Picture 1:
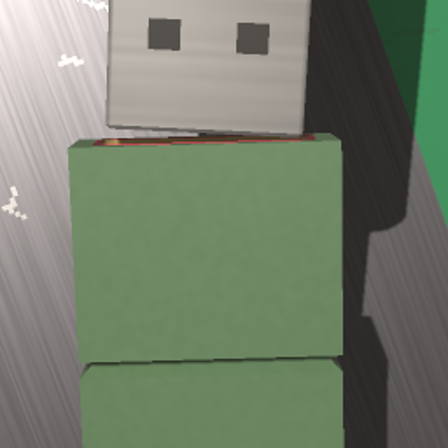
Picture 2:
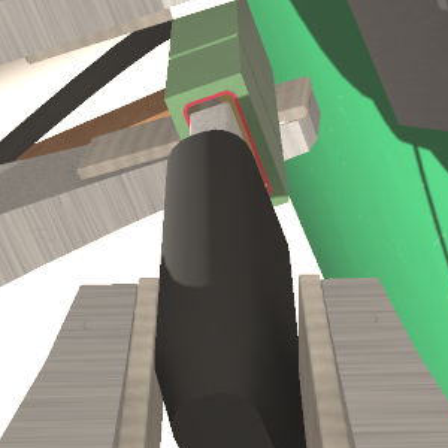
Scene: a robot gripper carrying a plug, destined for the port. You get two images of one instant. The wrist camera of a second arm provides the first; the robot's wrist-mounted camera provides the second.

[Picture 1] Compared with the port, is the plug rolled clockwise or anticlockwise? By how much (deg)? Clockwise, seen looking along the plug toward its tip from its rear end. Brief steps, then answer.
Across its tip, its midline runs from (107, 126) to (300, 135)
Matched to the port, that would run from (107, 126) to (300, 135)
So it's rolled about 0°
Answer: 0°
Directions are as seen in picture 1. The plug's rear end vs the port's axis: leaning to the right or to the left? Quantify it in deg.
Right, 4°
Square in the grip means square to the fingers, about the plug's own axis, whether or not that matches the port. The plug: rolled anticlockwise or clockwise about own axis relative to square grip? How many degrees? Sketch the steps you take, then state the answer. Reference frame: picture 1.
Across its tip, its midline runs from (107, 126) to (300, 135)
Square in the fingers, that would run from (114, 123) to (297, 137)
So it's rolled about 19° anticlockwise
Answer: Anticlockwise, 19°
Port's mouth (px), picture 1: (204, 140)
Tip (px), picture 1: (204, 130)
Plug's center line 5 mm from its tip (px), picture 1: (207, 47)
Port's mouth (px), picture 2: (227, 151)
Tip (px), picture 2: (228, 153)
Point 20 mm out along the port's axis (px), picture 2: (230, 233)
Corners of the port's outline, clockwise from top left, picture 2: (184, 108), (230, 92), (269, 193), (225, 208)
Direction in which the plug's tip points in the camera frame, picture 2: [0.00, -0.48, 0.88]
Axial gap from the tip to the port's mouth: 0.6 mm
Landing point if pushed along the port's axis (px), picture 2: (227, 151)
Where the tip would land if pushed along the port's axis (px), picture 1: (204, 140)
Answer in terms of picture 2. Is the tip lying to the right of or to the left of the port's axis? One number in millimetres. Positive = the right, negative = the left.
0.0
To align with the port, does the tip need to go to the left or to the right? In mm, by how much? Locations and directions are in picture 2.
0.0 mm
